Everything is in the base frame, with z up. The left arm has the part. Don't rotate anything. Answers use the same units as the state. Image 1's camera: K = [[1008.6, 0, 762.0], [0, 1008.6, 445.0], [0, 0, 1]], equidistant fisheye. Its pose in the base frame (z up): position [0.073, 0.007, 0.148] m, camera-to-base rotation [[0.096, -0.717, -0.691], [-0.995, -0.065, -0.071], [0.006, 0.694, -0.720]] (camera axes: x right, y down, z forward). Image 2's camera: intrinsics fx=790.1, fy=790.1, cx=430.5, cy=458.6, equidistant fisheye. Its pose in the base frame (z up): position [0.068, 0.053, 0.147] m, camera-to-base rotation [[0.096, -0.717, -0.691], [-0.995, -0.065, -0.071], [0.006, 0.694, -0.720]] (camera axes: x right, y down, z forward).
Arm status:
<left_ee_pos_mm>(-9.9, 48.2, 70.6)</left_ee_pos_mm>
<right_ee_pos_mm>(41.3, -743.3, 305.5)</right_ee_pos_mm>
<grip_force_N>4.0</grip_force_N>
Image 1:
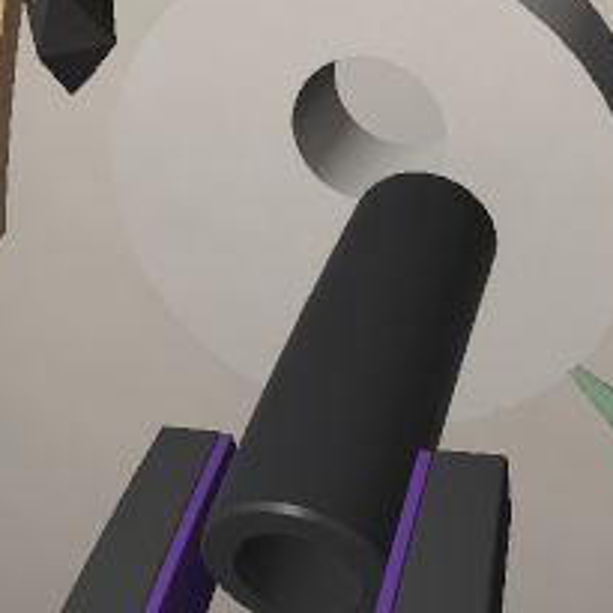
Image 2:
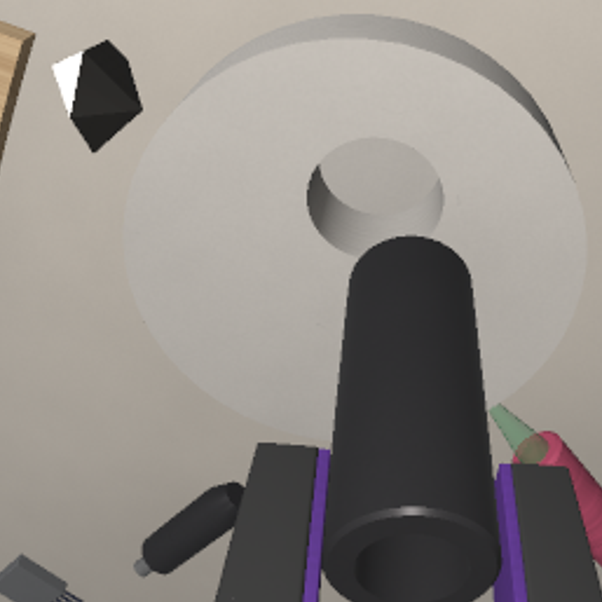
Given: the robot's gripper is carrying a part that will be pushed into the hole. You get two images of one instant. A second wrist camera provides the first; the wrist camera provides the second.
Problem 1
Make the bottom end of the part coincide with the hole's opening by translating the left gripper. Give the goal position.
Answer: (6.8, 55.8, 68.6)
